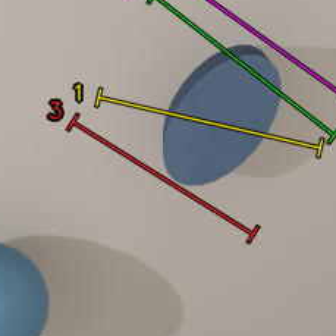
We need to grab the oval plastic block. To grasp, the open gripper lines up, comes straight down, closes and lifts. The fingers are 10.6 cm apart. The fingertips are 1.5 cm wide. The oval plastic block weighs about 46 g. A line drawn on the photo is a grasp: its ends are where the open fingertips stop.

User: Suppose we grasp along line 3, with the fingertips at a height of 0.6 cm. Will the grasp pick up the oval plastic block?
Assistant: No.
